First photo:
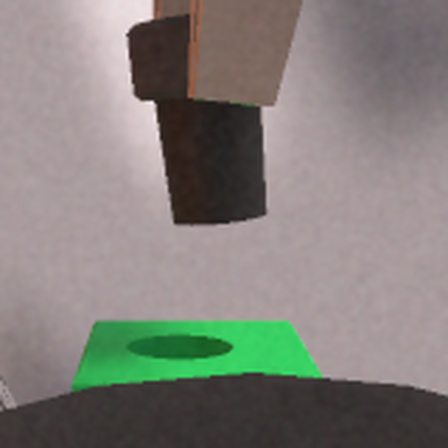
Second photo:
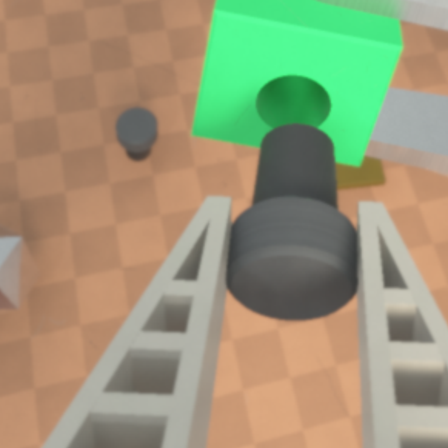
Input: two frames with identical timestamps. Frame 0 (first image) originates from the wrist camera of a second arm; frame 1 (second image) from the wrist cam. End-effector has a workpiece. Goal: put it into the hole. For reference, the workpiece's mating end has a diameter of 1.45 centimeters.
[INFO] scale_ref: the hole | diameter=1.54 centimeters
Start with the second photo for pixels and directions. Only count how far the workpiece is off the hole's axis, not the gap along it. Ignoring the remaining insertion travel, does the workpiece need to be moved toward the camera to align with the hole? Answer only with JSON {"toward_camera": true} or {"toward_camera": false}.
{"toward_camera": false}

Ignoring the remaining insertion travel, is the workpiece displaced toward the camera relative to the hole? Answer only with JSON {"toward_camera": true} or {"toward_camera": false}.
{"toward_camera": true}

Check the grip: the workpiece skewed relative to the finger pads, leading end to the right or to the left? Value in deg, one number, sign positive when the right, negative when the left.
0

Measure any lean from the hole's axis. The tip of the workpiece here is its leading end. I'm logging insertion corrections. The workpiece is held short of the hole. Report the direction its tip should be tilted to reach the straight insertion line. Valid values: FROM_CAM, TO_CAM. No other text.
FROM_CAM

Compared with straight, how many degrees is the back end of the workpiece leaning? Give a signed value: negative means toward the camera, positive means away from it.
+7°

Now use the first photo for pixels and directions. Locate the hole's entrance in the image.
(180, 346)

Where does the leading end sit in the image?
(220, 218)

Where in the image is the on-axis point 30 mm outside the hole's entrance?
(180, 137)

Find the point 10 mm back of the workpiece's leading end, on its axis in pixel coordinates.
(212, 147)

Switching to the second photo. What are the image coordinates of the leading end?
(297, 148)

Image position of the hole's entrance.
(293, 104)

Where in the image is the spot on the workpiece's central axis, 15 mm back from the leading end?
(294, 219)

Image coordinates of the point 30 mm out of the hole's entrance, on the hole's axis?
(287, 218)

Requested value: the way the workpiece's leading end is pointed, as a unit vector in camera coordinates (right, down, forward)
[0.04, -0.65, 0.76]

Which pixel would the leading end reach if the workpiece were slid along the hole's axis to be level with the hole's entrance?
(300, 83)

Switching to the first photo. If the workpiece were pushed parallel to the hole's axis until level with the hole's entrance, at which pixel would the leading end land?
(219, 346)
